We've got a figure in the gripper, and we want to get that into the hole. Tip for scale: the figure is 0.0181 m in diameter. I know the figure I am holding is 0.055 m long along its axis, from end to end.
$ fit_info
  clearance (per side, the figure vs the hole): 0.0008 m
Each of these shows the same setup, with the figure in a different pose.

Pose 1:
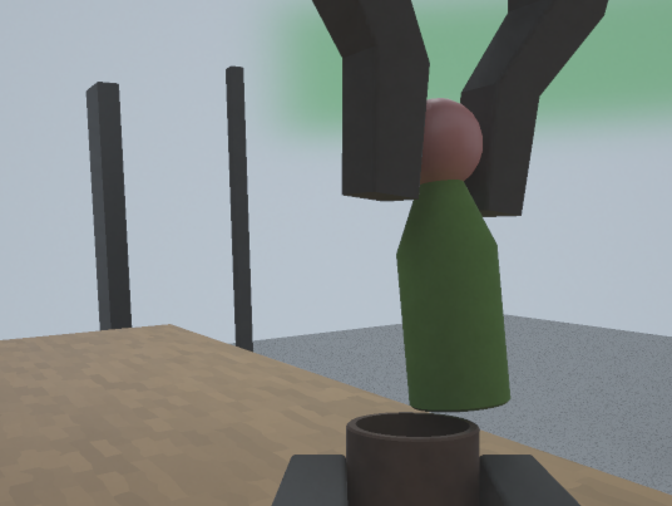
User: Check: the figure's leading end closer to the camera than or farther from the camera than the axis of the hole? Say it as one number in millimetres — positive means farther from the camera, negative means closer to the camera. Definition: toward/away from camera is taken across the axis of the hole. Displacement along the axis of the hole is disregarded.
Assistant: 6

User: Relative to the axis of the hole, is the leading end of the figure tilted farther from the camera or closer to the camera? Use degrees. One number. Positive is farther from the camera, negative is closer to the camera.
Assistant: 0

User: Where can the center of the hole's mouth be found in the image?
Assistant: (412, 424)

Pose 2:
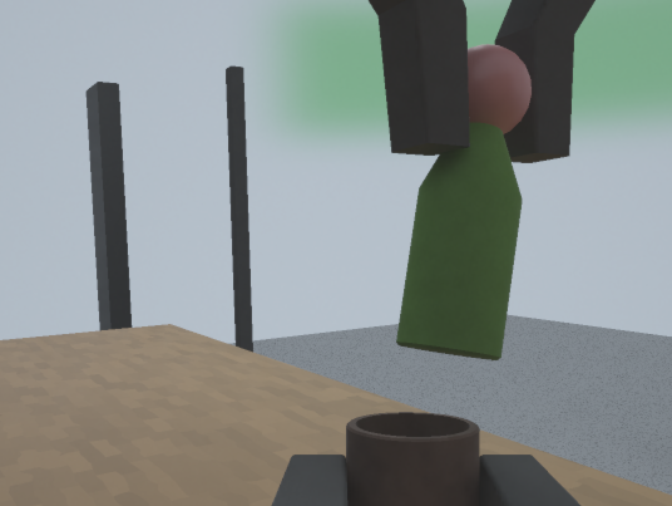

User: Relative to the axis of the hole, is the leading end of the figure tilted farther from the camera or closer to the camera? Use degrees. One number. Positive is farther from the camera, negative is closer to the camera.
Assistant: -7

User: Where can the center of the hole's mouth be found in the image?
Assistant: (412, 424)

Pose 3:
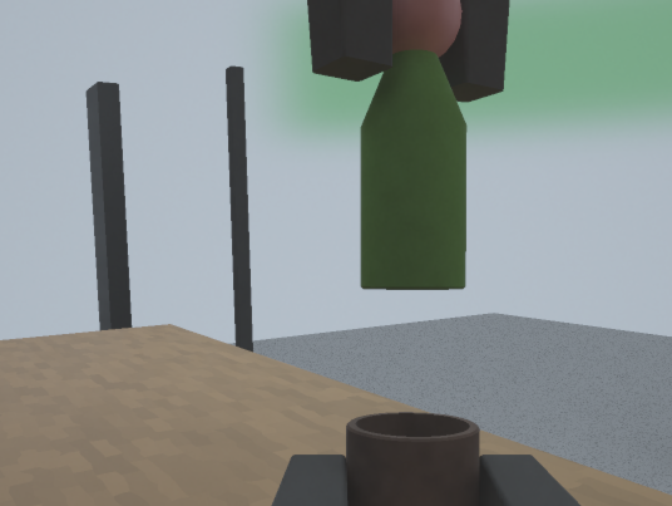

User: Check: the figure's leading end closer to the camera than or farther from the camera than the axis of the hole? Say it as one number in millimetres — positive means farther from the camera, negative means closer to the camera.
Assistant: 0

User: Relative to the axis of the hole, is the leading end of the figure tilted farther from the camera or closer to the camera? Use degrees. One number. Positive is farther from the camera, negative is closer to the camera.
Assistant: 0

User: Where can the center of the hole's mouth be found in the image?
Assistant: (412, 424)

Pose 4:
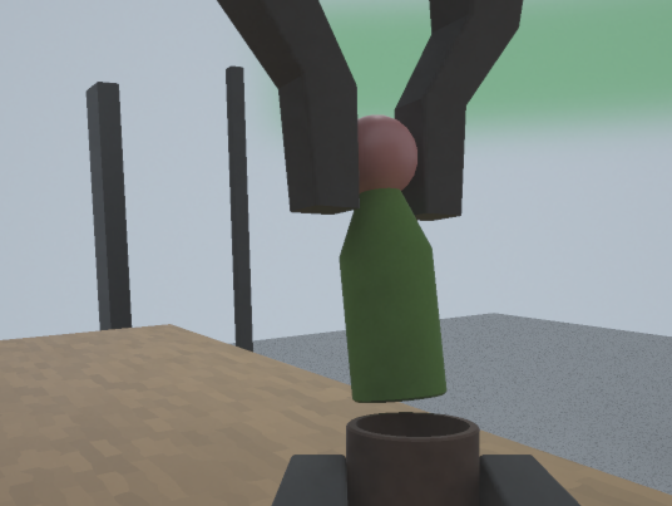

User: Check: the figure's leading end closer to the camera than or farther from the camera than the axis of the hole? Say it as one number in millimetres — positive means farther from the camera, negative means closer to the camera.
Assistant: 12

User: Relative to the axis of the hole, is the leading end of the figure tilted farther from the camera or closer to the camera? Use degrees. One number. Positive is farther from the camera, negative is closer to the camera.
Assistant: -4

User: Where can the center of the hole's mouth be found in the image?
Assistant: (412, 424)

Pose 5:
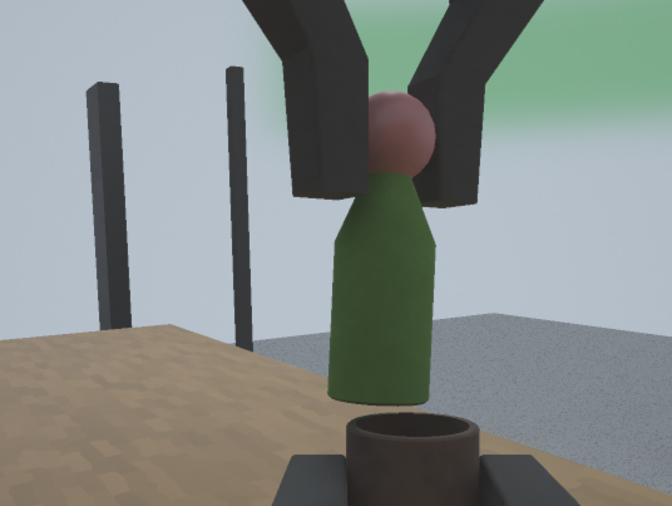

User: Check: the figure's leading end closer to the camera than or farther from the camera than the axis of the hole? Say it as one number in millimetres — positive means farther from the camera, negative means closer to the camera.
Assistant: 3

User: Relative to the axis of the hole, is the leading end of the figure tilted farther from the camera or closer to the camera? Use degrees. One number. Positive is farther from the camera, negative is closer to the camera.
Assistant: -2

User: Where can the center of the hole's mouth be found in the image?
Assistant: (412, 424)
